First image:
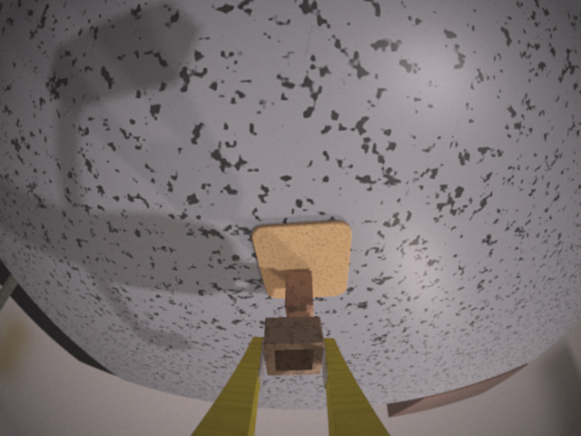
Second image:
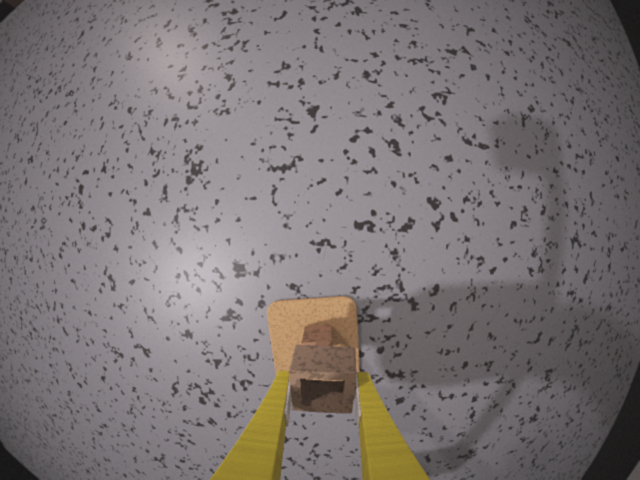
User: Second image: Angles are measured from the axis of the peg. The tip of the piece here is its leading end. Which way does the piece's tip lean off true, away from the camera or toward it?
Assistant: Toward
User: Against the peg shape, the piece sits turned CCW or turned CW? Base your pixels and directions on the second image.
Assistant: CW
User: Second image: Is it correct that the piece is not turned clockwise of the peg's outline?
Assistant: No
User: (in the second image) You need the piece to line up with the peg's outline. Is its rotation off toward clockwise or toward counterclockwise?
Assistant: It's off toward clockwise.
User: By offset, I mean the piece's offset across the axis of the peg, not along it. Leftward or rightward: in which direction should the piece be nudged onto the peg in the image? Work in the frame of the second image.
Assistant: Leftward
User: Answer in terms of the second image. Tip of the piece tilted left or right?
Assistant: Right
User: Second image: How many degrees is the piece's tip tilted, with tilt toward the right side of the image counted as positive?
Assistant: 3°
